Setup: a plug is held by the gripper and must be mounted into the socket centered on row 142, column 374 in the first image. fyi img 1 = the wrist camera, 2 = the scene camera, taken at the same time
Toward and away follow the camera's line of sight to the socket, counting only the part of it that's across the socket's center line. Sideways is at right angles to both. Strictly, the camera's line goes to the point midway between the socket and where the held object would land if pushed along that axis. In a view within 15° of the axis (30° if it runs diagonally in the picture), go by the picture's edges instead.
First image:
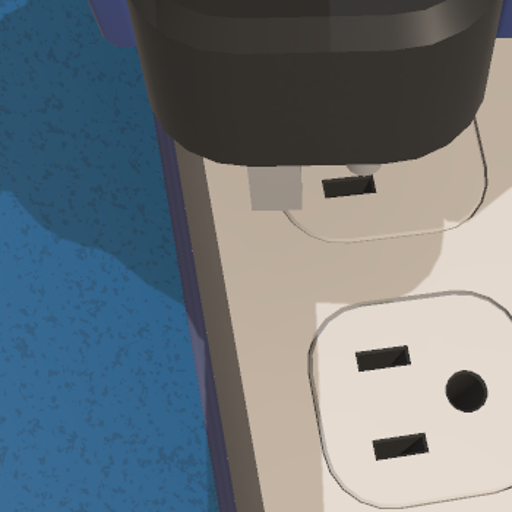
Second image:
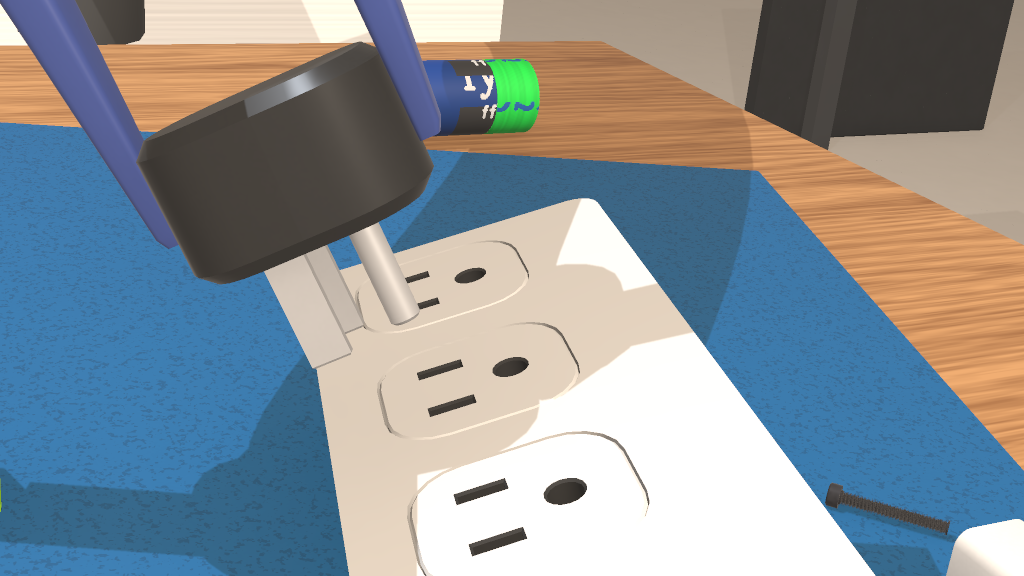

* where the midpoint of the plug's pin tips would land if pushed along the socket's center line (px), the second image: (403, 433)

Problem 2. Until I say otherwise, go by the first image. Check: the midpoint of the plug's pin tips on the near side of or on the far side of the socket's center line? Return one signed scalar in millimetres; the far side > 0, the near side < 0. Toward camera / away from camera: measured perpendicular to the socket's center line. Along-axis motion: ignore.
-15.9

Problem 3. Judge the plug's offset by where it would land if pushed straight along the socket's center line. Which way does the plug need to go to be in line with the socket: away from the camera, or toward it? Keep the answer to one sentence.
It needs to go away from the camera.

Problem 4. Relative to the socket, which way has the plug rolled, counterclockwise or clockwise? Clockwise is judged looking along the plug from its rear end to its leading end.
clockwise

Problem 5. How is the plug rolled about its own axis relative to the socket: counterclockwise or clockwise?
clockwise

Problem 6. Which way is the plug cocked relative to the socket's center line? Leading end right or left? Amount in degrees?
right, 13°

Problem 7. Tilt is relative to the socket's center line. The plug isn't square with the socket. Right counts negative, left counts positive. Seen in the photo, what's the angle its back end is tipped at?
13°
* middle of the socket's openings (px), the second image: (476, 377)
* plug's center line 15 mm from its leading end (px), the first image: (316, 87)
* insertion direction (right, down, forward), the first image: [-0.15, 0.21, 0.97]

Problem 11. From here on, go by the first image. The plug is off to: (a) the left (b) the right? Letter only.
a
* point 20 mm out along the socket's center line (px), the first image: (408, 73)
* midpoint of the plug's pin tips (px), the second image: (371, 333)
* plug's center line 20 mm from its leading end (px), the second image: (313, 214)

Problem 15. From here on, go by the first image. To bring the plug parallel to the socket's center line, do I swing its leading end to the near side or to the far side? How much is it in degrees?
far side, 5°

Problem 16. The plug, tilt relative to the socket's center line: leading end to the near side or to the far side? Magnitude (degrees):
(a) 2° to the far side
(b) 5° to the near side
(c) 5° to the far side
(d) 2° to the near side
b
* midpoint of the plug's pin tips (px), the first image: (317, 163)
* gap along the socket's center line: 18.0 mm
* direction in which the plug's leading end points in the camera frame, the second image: [0.40, 0.88, 0.25]
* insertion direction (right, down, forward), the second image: [0.23, 0.87, 0.43]
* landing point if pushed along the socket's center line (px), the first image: (296, 217)
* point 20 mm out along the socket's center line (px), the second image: (444, 269)

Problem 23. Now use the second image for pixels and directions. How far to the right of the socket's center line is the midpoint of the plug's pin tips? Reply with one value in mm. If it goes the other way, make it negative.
-13.6
